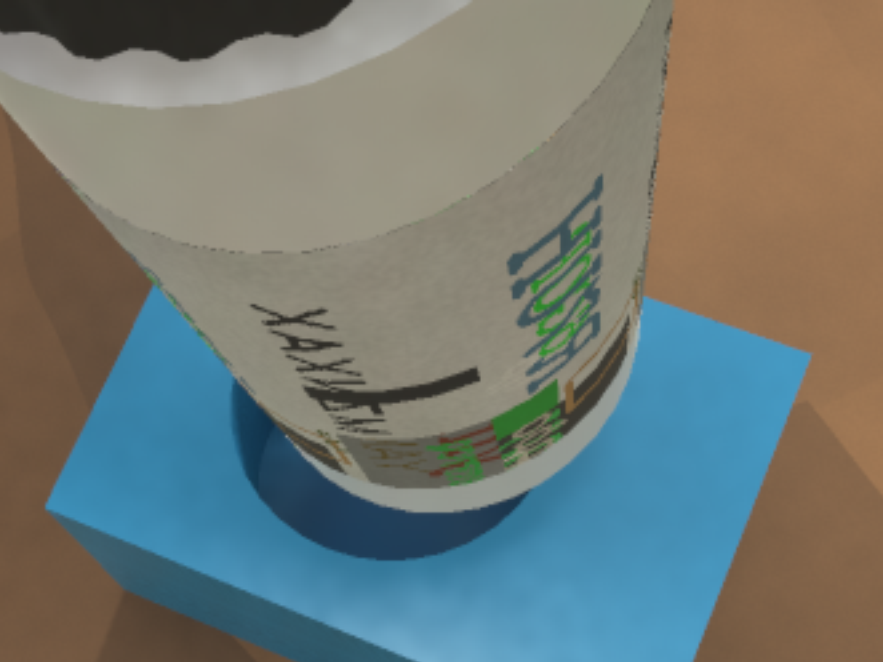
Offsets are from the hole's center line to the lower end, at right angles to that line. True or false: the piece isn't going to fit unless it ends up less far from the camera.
False
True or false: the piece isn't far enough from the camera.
True
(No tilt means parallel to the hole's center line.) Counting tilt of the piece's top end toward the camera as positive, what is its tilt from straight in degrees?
4.3°
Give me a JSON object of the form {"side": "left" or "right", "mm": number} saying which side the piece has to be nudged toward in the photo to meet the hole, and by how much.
{"side": "left", "mm": 7.3}
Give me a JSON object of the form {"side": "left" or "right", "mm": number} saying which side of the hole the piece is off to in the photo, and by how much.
{"side": "right", "mm": 7.3}
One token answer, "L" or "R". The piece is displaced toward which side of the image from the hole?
R
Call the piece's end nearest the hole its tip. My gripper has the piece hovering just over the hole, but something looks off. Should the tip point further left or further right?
Further left.
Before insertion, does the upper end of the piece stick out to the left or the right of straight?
left
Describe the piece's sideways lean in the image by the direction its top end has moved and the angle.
Left, 9.5°
